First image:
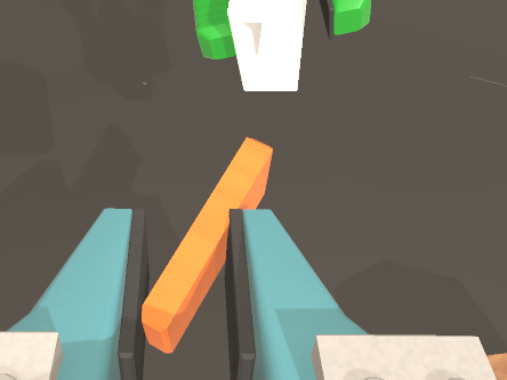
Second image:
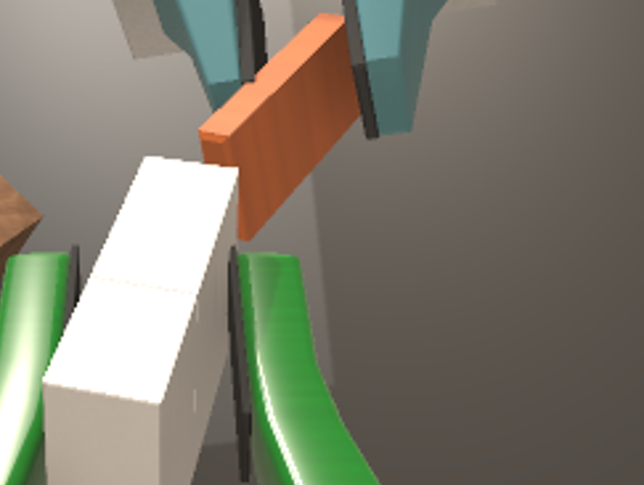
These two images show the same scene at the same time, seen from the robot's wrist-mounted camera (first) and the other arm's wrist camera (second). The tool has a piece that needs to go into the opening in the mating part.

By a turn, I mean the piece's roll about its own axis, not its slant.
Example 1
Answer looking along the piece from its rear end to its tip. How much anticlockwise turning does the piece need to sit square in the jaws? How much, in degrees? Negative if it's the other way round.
-2
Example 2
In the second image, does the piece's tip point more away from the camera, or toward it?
toward
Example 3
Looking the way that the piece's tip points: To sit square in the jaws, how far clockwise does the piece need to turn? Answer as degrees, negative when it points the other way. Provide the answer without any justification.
2
